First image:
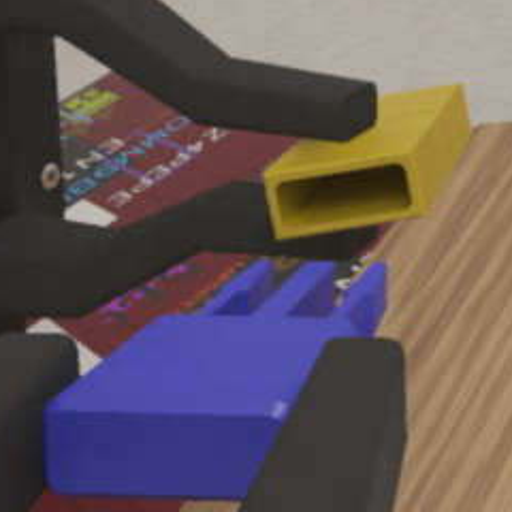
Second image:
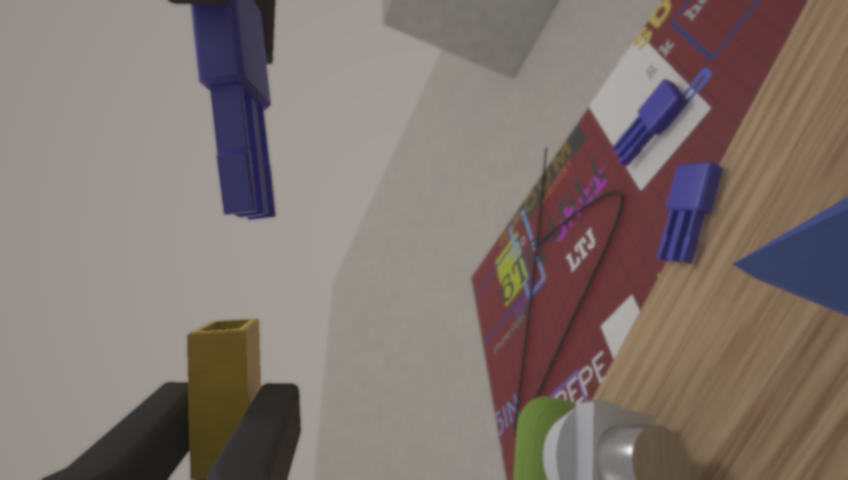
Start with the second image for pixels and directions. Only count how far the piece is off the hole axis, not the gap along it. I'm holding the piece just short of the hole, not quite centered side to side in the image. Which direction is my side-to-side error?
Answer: Rightward.

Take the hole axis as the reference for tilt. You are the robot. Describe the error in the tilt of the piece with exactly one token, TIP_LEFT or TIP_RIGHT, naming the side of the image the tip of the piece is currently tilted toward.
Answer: TIP_RIGHT

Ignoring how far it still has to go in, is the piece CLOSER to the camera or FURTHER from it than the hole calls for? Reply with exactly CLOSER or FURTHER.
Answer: FURTHER
